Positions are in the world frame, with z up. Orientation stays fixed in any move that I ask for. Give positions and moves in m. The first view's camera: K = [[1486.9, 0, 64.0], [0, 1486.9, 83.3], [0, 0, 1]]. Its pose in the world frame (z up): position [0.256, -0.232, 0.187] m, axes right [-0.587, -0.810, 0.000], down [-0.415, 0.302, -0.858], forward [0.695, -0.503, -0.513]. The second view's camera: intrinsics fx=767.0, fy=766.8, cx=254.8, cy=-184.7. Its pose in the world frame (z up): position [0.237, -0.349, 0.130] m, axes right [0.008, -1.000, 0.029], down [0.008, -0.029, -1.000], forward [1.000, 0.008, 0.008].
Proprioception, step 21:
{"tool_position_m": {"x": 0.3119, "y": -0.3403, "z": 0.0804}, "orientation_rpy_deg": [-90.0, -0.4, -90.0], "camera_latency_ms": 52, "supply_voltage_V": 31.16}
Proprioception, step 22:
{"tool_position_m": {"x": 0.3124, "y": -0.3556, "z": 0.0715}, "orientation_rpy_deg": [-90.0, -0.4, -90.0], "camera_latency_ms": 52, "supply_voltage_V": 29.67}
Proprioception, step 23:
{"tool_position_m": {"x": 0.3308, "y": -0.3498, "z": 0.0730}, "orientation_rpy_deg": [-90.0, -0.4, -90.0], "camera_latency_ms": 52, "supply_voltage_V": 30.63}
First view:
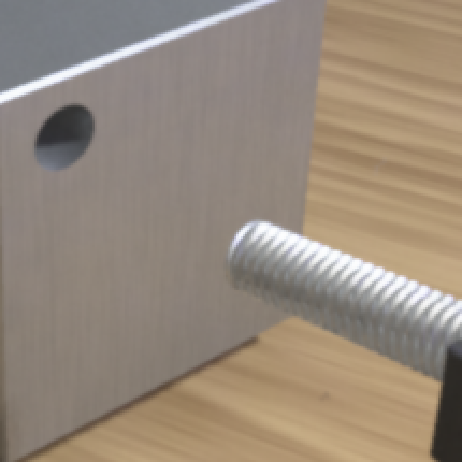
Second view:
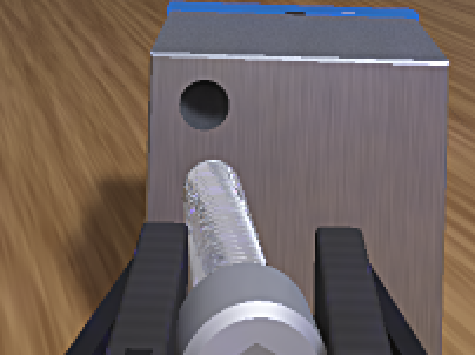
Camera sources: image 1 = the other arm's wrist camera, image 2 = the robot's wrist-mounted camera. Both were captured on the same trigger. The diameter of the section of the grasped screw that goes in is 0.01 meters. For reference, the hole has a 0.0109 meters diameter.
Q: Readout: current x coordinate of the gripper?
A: 0.3308 m
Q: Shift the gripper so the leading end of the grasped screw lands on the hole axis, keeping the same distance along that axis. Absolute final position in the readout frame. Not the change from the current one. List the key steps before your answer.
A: Now at {"x": 0.3308, "y": -0.3498, "z": 0.0730}
Move by {"x": 0.0000, "y": 0.0038, "z": 0.0010}
x: 0.3308 + 0.0000 = 0.3308
y: -0.3498 + 0.0038 = -0.3460
z: 0.0730 + 0.0010 = 0.0740
Final answer: {"x": 0.3308, "y": -0.3460, "z": 0.0740}
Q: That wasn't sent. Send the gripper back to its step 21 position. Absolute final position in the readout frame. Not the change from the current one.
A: {"x": 0.3119, "y": -0.3403, "z": 0.0804}
